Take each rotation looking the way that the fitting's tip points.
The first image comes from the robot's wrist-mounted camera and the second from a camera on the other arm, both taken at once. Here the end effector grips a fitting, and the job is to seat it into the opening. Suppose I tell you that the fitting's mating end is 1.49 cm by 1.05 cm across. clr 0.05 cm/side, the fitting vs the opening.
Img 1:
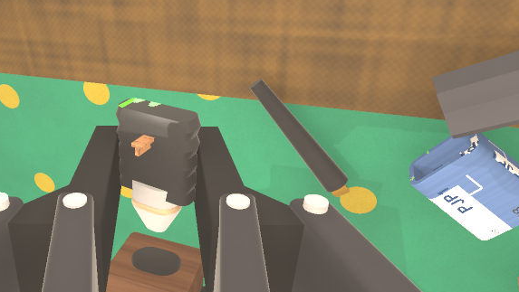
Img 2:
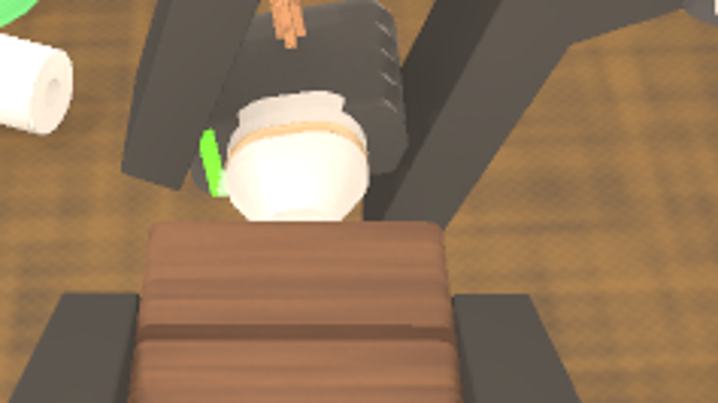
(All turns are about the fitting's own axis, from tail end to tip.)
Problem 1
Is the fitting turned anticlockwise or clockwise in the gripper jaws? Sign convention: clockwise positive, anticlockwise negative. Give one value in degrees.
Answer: 32
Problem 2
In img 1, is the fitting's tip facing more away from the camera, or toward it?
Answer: Away
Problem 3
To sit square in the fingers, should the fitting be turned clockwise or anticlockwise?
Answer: Anticlockwise
